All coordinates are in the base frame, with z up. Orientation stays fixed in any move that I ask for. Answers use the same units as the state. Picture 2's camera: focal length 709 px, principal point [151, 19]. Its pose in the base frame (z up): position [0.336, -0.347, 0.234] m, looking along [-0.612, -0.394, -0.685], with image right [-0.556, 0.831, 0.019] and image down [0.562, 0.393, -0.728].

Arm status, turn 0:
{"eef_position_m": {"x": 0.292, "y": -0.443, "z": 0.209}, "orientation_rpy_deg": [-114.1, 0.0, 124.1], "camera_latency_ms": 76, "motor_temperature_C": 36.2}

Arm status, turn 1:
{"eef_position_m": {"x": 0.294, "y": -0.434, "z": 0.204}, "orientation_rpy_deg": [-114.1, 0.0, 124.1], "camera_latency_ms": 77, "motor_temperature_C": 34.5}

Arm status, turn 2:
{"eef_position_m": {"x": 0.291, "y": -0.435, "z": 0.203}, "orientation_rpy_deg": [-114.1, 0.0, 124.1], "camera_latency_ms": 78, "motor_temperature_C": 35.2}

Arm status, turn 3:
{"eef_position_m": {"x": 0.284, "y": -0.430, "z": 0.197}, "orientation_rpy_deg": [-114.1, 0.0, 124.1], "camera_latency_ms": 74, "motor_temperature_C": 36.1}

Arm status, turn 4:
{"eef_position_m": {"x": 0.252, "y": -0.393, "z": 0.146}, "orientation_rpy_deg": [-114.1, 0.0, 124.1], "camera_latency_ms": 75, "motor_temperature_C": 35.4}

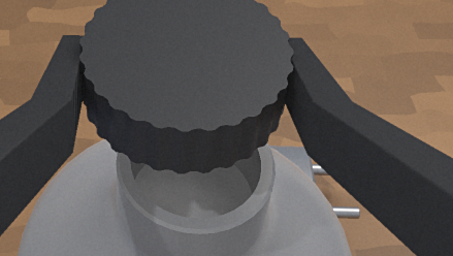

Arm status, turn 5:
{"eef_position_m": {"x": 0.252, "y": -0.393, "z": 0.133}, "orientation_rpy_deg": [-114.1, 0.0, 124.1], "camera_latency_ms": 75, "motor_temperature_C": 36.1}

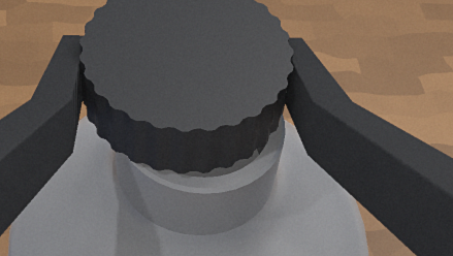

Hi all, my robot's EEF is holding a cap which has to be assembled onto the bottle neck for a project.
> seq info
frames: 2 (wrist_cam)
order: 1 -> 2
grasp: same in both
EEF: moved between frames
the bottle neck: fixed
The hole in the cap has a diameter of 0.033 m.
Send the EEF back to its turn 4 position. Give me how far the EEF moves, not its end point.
{"x": 0.000, "y": 0.000, "z": 0.013}

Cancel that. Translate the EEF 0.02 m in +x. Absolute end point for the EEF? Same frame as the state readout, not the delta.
{"x": 0.272, "y": -0.393, "z": 0.133}
